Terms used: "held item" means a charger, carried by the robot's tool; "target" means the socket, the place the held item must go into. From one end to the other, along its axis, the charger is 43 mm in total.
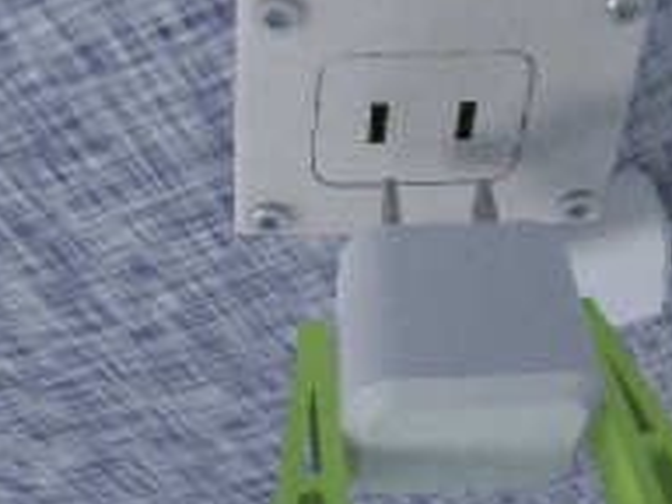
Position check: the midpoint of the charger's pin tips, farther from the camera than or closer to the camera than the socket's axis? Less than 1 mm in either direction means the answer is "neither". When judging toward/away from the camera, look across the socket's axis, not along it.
Farther
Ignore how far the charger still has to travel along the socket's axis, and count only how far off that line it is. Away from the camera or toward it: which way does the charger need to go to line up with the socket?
toward
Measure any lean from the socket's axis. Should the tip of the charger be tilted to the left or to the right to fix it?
The tip should be tilted to the left.
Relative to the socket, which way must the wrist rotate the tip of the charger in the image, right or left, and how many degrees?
Left, 2 degrees
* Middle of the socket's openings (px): (422, 122)
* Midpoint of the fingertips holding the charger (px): (446, 329)
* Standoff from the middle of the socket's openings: 10.5 mm
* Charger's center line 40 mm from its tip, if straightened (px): (482, 431)
